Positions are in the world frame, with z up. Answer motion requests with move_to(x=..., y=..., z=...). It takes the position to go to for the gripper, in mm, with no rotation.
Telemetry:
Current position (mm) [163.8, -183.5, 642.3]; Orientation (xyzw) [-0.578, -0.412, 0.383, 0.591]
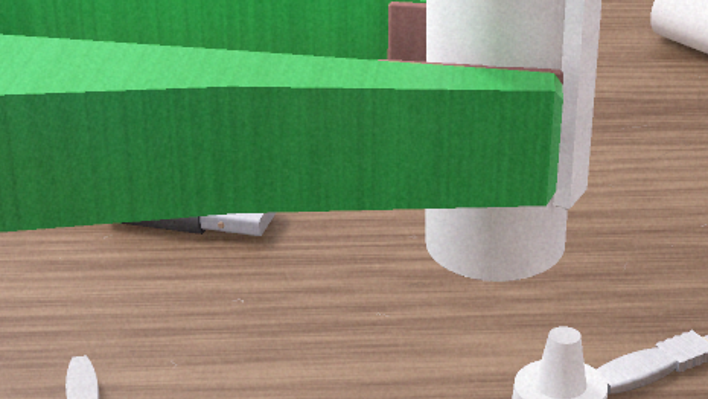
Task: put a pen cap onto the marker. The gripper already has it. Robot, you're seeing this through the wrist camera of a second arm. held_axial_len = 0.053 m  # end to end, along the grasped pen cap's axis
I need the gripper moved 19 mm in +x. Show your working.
Now at [163.8, -183.5, 642.3]
Move by [19.0, 0.0, 0.0]
x: 163.8 + 19.0 = 182.8
y: -183.5 + 0.0 = -183.5
z: 642.3 + 0.0 = 642.3
Answer: move_to(x=182.8, y=-183.5, z=642.3)
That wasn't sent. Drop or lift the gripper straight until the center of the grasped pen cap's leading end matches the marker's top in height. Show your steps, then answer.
Now at [163.8, -183.5, 642.3]
Move by [0.0, 0.0, -12.0]
x: 163.8 + 0.0 = 163.8
y: -183.5 + 0.0 = -183.5
z: 642.3 - 12.0 = 630.3
Answer: move_to(x=163.8, y=-183.5, z=630.3)
